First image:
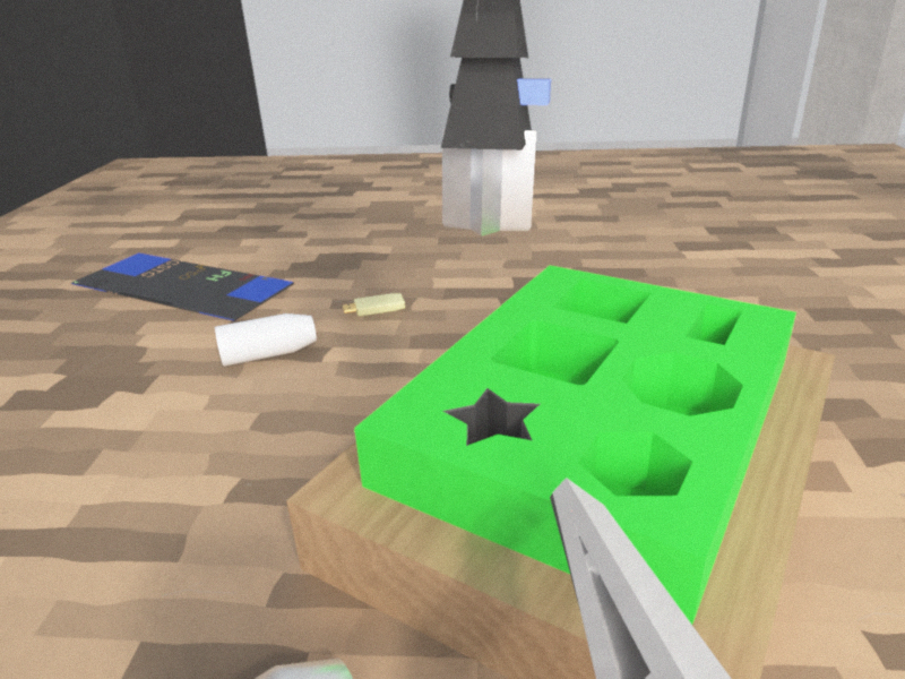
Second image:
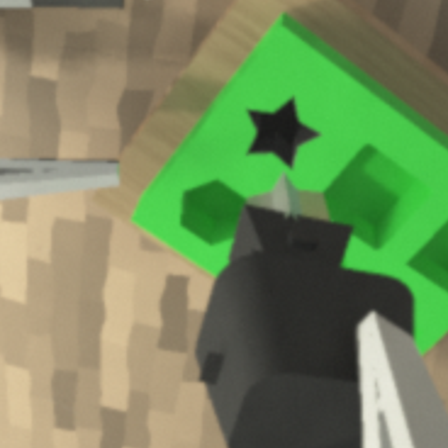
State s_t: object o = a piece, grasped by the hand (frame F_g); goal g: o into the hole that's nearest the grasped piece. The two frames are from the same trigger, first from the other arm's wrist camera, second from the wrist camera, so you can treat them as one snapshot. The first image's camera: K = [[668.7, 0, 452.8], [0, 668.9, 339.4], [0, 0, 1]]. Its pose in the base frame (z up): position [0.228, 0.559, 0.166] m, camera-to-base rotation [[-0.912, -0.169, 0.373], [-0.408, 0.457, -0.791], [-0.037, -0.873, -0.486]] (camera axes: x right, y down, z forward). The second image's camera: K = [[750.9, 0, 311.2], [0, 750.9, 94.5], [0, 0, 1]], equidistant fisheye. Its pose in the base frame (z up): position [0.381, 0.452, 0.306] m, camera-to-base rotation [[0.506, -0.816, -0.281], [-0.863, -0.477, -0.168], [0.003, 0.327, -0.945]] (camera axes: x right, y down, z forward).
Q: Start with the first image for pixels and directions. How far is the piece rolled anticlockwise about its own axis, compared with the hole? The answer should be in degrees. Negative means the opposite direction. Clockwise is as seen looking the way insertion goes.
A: +21

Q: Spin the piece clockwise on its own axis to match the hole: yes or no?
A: yes

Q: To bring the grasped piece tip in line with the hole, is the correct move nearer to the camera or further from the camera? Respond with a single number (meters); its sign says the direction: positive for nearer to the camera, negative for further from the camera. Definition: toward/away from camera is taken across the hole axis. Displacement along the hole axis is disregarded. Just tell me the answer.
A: +0.0034

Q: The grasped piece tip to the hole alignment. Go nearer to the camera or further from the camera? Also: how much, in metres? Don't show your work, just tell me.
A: 0.0034 m nearer

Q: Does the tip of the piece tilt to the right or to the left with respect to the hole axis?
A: left

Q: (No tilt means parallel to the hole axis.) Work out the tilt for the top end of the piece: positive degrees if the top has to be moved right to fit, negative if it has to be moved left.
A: -2°

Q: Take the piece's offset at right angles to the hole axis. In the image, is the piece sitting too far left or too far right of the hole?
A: Left

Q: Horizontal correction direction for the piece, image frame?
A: right

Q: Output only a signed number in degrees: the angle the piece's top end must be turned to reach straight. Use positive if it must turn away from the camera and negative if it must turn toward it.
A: -6

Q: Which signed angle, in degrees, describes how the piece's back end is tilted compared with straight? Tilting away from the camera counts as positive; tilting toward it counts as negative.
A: +6°

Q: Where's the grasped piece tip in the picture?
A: [487, 225]

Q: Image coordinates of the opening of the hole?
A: [493, 416]

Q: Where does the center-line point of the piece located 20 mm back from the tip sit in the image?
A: [490, 144]

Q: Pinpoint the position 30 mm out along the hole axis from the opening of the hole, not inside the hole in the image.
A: [493, 326]

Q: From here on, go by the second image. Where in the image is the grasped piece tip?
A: [284, 204]

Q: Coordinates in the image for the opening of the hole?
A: [280, 133]

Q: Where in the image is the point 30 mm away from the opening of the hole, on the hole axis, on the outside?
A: [276, 167]

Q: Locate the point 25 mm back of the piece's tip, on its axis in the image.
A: [292, 251]

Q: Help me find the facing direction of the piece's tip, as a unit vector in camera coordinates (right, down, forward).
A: [-0.11, -0.38, 0.92]

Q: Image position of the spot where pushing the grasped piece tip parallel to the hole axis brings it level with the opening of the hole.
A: [289, 132]

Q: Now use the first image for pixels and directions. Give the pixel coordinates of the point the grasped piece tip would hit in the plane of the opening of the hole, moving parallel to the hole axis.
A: [490, 410]

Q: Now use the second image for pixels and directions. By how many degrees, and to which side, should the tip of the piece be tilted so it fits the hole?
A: 6° to the right

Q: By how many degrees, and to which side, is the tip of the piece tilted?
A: 6° to the left

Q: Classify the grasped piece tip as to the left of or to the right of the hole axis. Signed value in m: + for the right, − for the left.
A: +0.0034

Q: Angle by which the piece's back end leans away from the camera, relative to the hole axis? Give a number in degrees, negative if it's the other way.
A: +3
